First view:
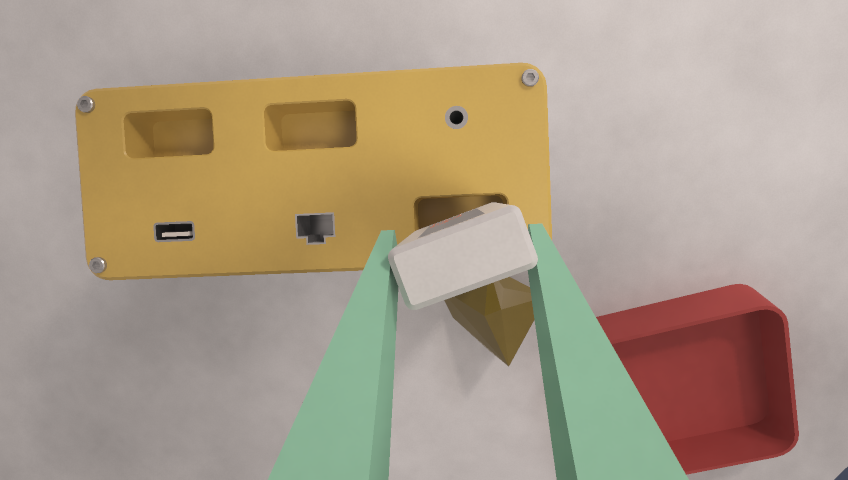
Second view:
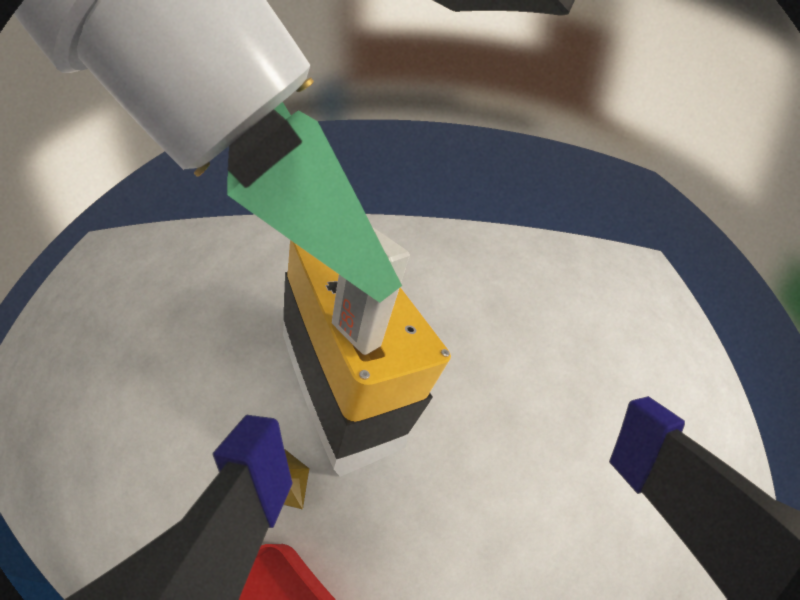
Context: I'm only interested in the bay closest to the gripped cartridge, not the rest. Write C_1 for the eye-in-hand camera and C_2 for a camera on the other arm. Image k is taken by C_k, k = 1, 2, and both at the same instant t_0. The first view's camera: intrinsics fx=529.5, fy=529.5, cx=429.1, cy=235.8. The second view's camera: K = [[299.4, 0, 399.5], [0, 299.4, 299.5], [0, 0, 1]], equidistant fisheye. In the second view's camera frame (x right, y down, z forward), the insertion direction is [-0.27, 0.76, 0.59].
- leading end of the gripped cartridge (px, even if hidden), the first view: (460, 236)
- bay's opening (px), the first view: (460, 219)
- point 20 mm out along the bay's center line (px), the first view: (460, 220)
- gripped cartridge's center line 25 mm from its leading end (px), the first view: (461, 243)
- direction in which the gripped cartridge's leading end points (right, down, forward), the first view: [0.05, -0.07, 1.00]
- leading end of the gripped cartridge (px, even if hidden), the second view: (355, 334)
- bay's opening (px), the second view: (363, 339)
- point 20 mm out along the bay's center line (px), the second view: (370, 313)
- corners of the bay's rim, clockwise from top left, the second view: (341, 322), (364, 319), (386, 356), (362, 361)
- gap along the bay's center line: 5 mm
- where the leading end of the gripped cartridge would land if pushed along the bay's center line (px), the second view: (354, 340)
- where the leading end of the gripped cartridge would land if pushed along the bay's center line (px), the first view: (460, 236)

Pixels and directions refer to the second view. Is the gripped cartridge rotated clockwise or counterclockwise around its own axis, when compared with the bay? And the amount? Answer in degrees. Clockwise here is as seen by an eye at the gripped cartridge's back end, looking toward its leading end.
18° counterclockwise

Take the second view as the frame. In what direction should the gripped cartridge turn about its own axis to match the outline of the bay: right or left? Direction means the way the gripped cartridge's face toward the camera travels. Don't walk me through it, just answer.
left

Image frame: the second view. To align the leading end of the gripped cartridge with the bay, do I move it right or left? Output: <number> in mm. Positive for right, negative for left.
5

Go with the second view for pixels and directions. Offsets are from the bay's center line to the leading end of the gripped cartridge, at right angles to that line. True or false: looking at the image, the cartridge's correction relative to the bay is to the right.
True

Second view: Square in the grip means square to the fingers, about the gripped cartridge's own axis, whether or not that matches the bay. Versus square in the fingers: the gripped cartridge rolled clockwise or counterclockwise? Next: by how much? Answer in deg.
18° counterclockwise

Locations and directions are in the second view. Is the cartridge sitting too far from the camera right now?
No

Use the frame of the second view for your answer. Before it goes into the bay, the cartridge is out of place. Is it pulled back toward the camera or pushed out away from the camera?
Pulled back

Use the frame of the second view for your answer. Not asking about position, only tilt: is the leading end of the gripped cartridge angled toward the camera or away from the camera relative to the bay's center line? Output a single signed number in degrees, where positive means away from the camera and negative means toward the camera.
1

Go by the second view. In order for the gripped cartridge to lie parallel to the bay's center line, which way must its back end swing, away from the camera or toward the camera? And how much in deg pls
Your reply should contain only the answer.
1° away

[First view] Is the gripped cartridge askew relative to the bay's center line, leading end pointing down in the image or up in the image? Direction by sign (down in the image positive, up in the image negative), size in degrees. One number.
-1

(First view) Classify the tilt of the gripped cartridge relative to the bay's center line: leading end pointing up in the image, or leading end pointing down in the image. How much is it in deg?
1° up
